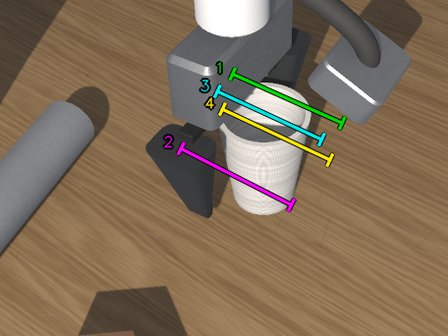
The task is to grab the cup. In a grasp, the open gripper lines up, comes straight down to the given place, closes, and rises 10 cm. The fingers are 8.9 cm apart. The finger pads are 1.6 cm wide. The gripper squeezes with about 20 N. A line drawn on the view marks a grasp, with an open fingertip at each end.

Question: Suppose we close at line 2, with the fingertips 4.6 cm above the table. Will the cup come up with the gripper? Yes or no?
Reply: No
